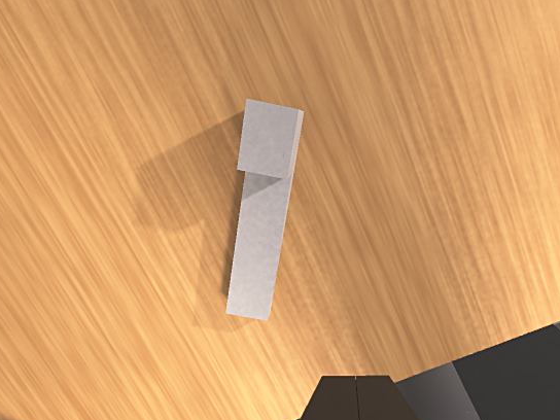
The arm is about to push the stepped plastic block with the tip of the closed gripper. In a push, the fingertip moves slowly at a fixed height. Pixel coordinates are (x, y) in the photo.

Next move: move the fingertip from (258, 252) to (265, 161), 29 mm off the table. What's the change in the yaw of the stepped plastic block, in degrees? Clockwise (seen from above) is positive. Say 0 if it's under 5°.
0

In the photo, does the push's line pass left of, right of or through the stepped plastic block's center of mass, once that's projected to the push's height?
Through it

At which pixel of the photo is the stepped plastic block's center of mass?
(265, 193)

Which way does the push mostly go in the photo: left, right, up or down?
up
